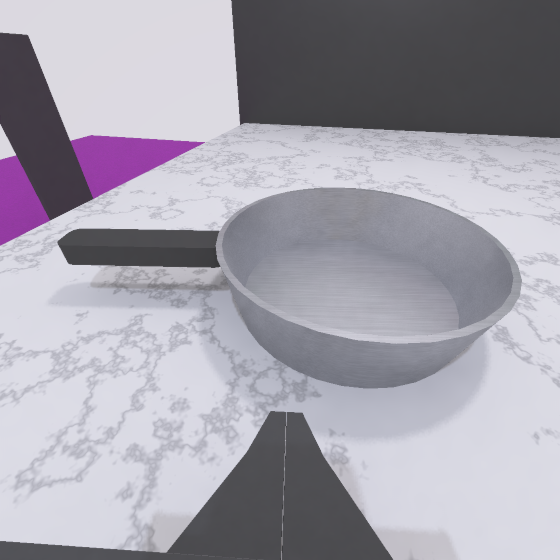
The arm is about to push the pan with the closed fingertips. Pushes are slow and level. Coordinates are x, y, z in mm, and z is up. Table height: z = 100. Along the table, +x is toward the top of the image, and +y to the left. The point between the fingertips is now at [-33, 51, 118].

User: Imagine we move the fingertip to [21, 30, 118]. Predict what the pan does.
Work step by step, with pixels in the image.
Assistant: The push goes from [286, 420] to [324, 321].
In the image, it goes mostly up.
The center of mass is at [339, 276].
The push's line passes through the center of mass.
Pushing up, through the center of mass, slides it with almost no turn.
Answer: It slides along with almost no turn.
